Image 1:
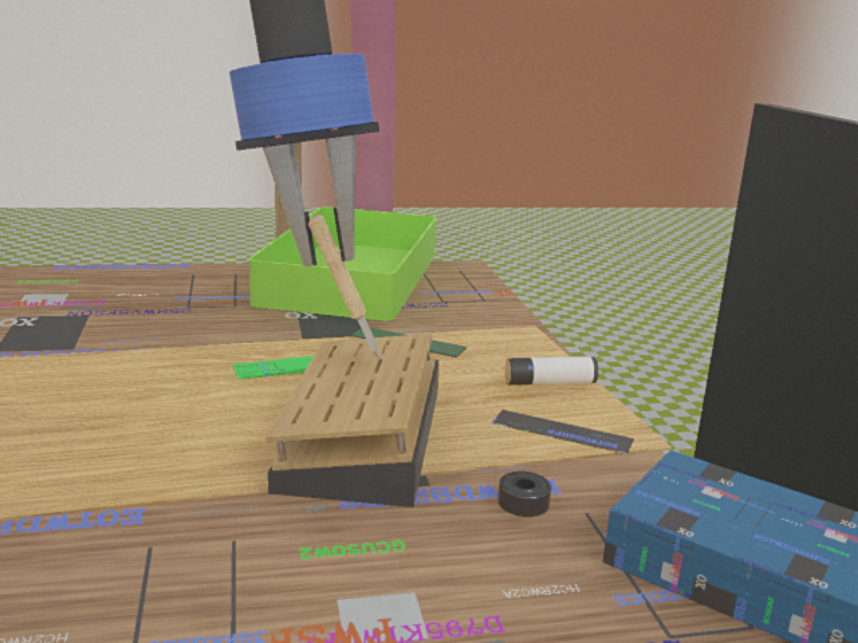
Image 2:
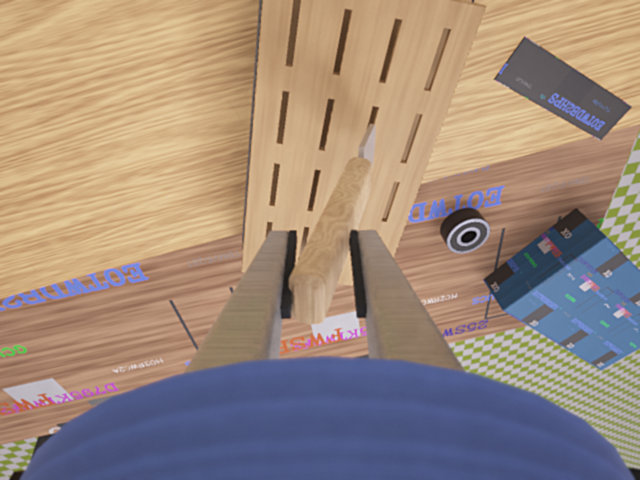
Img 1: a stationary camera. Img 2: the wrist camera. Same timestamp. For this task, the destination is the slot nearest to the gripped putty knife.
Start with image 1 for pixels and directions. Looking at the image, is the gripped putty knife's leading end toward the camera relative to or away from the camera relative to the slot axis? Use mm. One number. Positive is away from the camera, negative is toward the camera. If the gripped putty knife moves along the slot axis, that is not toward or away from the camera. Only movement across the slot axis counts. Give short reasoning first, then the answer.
Image 1: leading end at (378, 356), slot at (378, 366)
Image 2: leading end at (373, 143), slot at (369, 132)
Let g be the gap along the axis, d the offset away from image 1's camera, and s the offset to the right in image 1
s ≈ 1.4 mm
In image 1 it looks 6.5 mm out along the axis: 0.93 g + 0.37 d = 6.5
In image 2 it looks 4.8 mm out along the axis: 0.43 g - 0.88 d + 0.2 s = 4.8
Solving: g = 7.6 mm, d = -1.4 mm
Final answer: -1.4
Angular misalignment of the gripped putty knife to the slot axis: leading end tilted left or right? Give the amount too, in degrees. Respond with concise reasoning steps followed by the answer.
Leading end at (378, 356)
50 mm back along its center line: (347, 289)
If it were straight, that would be at (367, 284)
The difference has a component of 20.4 px left
At about 1.54 px/mm, that's 20.4 / 1.54 = 13.2 mm
Its rear end leans asin(13.2 / 50) = 15° that way, so its leading end points right
Final answer: Right, 15°
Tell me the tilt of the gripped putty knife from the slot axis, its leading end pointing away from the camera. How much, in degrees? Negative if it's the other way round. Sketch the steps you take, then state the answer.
If it were straight, the gripped putty knife would be seen about 69° from end-on
It's seen about 73° from end-on
Its rear end leans 73 - 69 = 4° away from the camera, so its leading end points toward the camera
Final answer: -4
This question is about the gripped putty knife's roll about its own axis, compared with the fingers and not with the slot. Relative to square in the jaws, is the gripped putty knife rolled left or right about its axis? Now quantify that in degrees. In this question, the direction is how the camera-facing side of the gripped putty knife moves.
0°
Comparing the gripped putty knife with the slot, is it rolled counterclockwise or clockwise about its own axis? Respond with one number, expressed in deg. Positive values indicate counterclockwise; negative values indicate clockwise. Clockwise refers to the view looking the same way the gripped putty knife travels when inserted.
10
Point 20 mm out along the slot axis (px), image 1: (373, 338)
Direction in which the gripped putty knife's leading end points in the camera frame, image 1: [0.39, 0.88, 0.28]
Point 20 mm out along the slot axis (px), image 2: (373, 153)
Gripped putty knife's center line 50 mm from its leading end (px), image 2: (349, 201)
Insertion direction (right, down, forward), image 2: [0.00, -0.63, 0.78]
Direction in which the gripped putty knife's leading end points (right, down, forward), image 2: [0.27, -0.57, 0.77]
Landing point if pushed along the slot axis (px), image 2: (372, 135)
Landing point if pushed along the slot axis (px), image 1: (380, 366)
